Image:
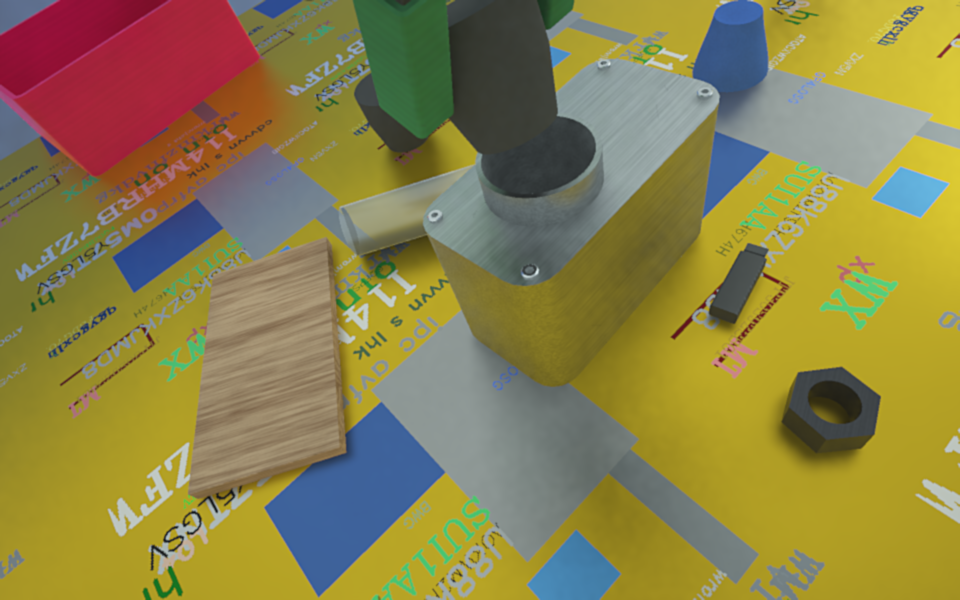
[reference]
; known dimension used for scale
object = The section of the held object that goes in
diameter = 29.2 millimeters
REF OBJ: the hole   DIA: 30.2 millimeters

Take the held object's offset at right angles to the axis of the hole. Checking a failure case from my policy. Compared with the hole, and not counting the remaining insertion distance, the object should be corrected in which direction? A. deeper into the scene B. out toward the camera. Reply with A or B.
A
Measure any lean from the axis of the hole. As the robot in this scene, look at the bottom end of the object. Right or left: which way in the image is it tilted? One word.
right
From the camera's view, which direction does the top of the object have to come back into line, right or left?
Right
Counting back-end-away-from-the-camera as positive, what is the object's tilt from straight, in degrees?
16 degrees
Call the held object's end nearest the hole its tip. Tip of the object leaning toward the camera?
Yes
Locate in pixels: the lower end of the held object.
(515,128)
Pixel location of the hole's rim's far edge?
(529,118)
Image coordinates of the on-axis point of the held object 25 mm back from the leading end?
(470,27)
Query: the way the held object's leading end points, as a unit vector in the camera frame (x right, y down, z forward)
[0.43, 0.72, 0.55]
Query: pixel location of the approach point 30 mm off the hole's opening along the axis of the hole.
(517,44)
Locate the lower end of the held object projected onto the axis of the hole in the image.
(531,120)
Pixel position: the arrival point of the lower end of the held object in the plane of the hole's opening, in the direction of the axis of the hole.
(522,160)
